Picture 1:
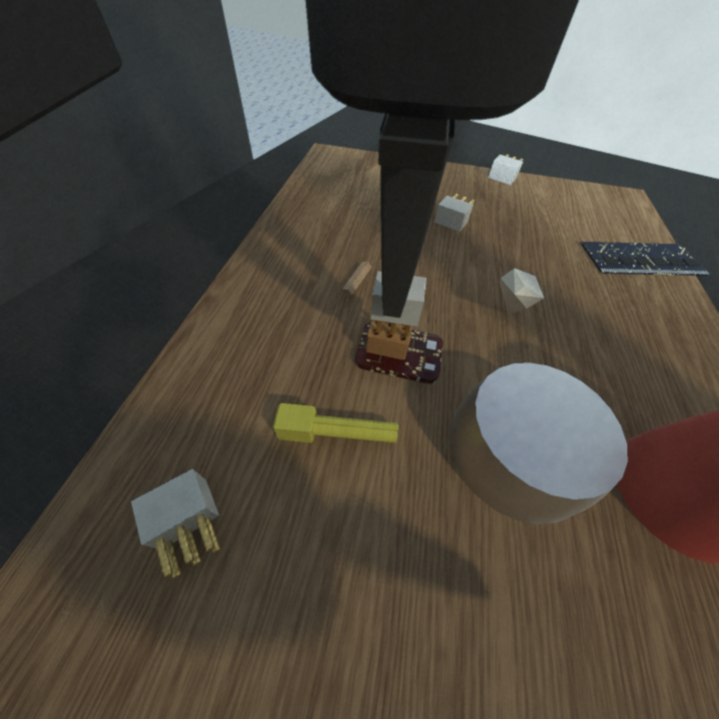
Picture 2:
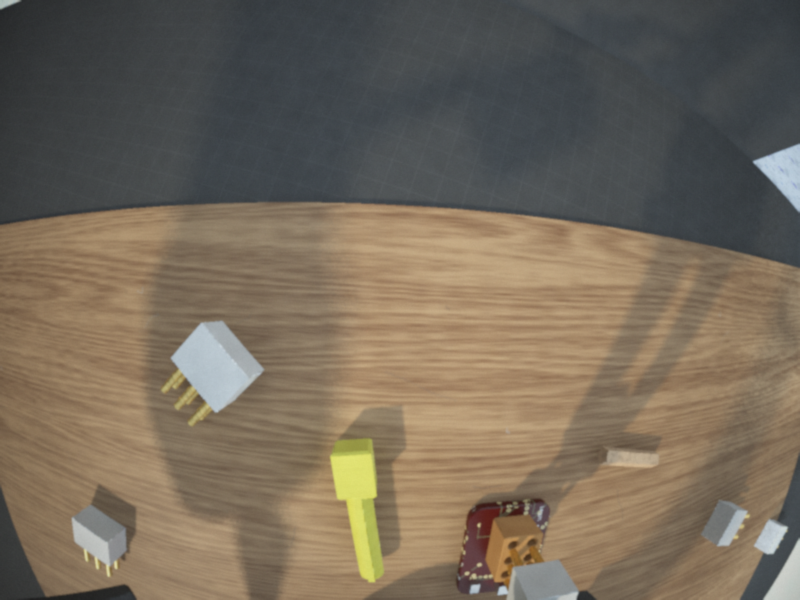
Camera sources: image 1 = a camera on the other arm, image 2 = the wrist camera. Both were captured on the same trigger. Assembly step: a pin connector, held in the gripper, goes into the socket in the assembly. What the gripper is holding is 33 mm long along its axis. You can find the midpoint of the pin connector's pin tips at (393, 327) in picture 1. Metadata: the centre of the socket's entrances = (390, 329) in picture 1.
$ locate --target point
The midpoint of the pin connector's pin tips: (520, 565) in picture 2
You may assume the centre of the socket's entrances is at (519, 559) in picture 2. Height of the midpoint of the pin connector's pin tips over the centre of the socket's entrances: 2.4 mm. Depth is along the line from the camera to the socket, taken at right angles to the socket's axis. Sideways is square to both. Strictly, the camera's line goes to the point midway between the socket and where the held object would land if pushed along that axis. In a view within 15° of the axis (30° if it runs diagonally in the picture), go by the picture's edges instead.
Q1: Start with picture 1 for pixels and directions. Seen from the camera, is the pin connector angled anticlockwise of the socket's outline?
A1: Yes

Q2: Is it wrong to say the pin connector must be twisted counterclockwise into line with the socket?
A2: Yes

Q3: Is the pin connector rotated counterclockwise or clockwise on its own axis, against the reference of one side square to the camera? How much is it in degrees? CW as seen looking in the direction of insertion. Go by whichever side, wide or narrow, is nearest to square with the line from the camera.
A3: 0°

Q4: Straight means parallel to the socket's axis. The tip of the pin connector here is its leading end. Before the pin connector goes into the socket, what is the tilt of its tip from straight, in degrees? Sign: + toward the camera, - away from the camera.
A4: -3°

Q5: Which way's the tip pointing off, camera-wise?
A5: Away from the camera.
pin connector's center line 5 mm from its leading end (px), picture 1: (394, 322)
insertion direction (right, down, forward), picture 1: [-0.04, 0.59, 0.81]
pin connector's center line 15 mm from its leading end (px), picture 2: (531, 589)
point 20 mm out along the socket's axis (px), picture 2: (537, 590)
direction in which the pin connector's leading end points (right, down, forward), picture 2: [0.00, 0.03, 1.00]
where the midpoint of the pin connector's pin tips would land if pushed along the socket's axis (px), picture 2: (518, 562)
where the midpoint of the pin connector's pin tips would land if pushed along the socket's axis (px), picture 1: (392, 330)

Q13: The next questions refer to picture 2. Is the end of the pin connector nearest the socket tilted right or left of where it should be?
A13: right

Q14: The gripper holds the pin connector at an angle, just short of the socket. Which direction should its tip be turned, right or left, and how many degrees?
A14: Left, 2 degrees
